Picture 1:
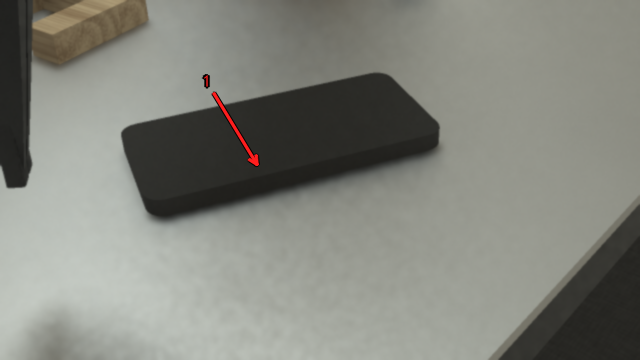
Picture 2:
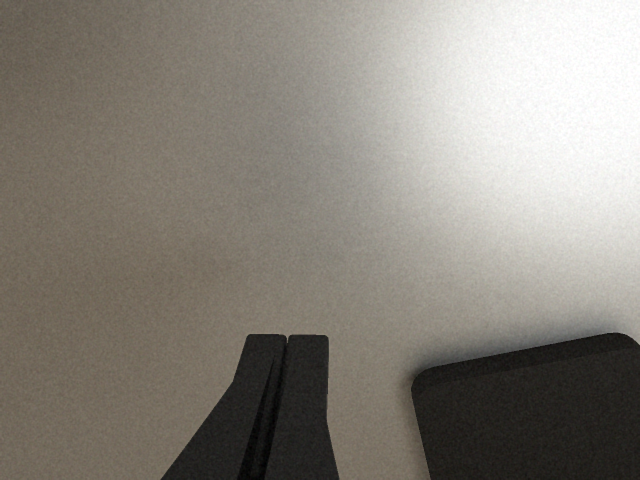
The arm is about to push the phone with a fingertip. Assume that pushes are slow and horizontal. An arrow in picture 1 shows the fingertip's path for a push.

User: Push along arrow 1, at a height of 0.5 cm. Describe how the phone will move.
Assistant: It slides, and turns counterclockwise by about 35° (seen from above).
